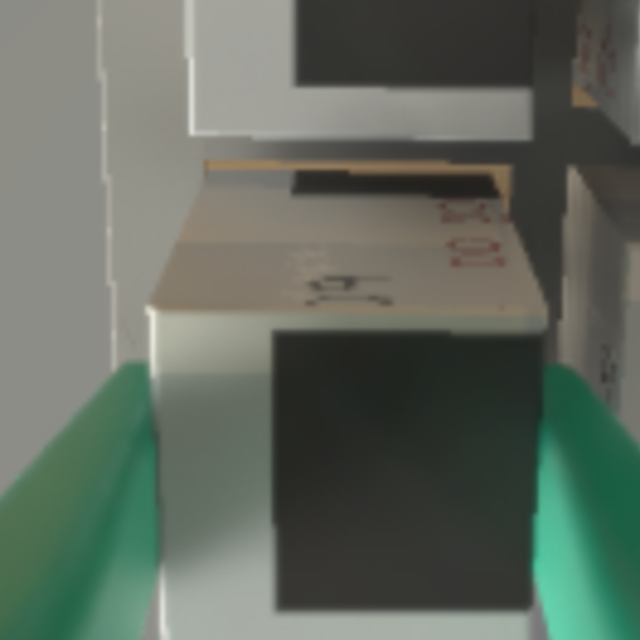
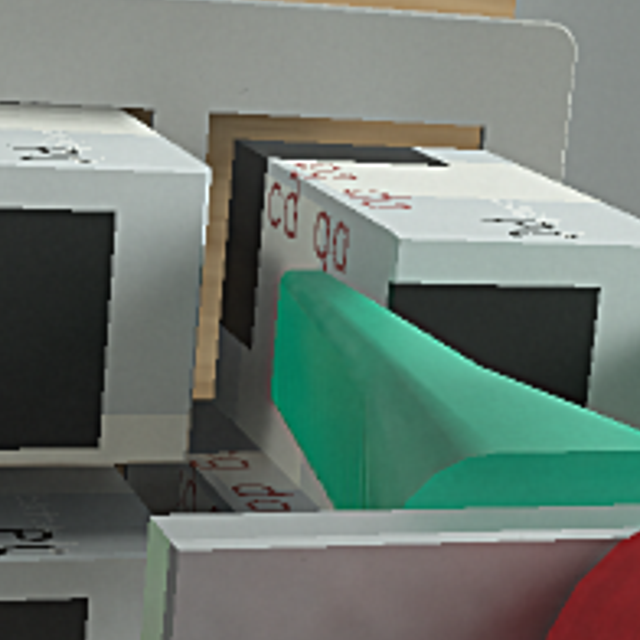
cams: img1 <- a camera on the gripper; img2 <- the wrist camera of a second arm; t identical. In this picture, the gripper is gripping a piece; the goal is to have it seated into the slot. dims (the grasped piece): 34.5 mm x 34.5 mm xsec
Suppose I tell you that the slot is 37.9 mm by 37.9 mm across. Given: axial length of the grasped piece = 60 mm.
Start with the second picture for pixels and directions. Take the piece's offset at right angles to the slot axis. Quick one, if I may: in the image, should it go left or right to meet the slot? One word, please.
left

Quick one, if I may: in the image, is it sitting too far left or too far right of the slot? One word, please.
right

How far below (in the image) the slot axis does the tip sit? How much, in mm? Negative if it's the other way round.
1.3
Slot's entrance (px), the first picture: (357, 310)
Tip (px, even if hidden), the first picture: (349, 305)
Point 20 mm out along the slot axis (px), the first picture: (357, 358)
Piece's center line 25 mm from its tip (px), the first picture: (349, 368)
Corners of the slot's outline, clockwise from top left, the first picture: (204, 160), (511, 164), (499, 449), (211, 447)
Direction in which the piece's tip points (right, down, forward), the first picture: [-0.04, -0.34, 0.94]
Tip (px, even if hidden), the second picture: (349, 274)
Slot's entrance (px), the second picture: (338, 261)
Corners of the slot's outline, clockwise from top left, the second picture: (209, 112), (485, 126), (457, 400), (186, 400)
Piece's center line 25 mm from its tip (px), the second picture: (416, 318)
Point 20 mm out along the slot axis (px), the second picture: (389, 296)
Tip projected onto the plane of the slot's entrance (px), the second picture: (344, 270)
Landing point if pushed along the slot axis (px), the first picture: (349, 301)
